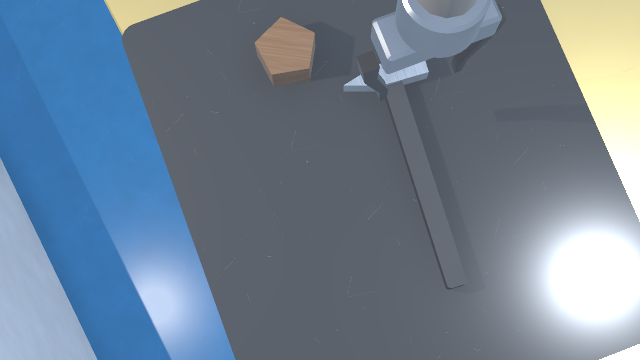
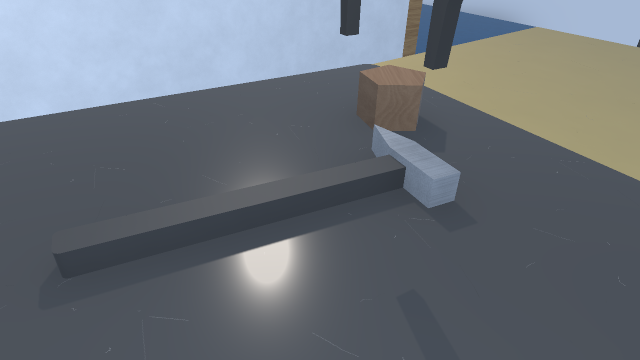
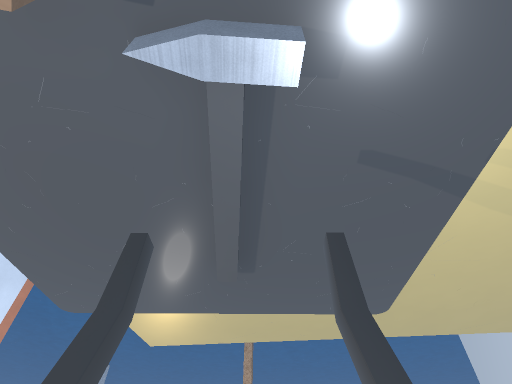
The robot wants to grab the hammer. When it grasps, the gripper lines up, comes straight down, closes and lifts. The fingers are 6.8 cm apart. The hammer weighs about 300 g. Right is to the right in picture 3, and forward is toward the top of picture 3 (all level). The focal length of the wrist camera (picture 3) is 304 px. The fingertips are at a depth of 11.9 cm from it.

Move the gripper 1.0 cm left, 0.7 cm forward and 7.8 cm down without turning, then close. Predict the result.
The fingers miss it, and close on air.

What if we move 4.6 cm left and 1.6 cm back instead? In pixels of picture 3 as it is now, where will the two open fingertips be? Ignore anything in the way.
(53, 261) and (210, 261)

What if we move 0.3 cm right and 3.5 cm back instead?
(176, 284) and (320, 284)

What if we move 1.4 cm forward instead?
(142, 216) and (330, 215)

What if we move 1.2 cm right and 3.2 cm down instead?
(194, 184) and (340, 183)

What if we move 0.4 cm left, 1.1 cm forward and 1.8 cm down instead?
(145, 188) and (311, 187)

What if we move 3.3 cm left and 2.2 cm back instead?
(89, 268) and (242, 268)

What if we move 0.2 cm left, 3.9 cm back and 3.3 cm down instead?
(180, 233) and (301, 233)

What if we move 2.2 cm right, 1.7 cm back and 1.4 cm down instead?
(213, 237) and (361, 237)
